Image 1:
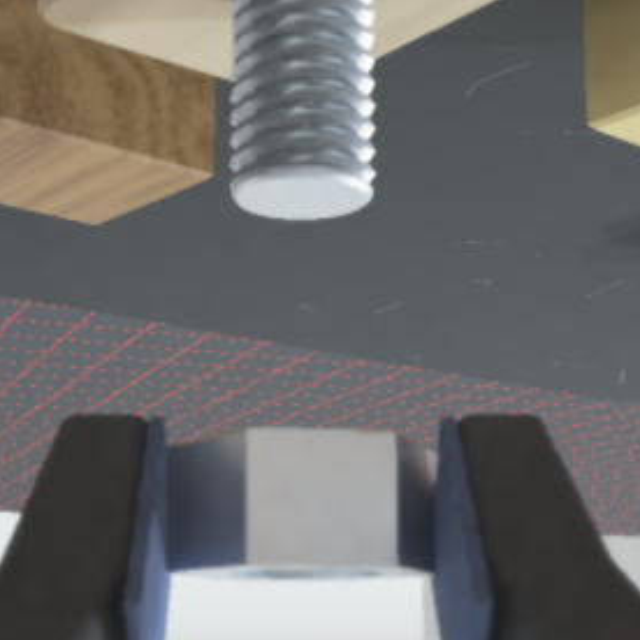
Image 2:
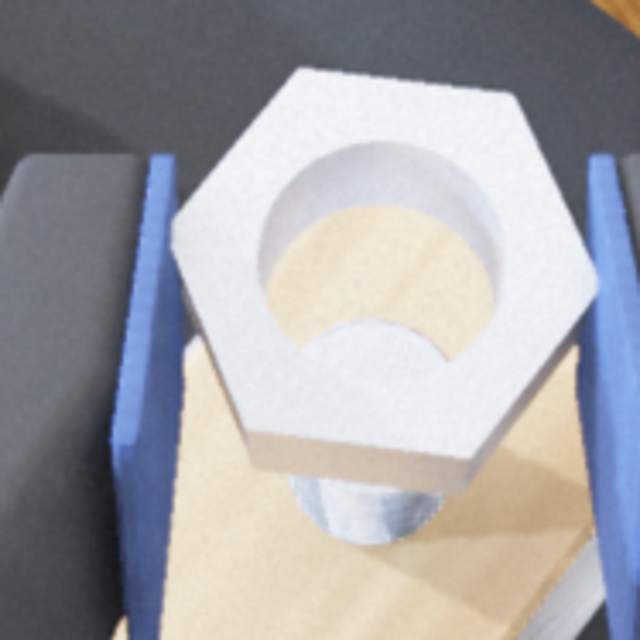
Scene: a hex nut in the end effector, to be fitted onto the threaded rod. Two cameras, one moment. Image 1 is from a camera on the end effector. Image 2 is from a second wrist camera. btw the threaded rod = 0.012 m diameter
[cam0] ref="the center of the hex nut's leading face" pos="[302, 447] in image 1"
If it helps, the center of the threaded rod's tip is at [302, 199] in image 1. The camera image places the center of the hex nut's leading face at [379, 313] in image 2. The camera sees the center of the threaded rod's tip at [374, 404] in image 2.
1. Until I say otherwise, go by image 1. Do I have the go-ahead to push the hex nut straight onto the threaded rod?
Yes. It's lined up and straight, so push it straight on.
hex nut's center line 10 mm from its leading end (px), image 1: [303, 572]
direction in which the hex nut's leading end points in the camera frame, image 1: [0.00, -0.99, 0.12]
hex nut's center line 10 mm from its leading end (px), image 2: [382, 259]
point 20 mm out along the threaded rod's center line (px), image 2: [379, 316]
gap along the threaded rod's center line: 20.6 mm
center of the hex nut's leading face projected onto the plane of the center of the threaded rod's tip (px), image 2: [374, 404]
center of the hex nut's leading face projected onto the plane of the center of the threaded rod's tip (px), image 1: [302, 199]
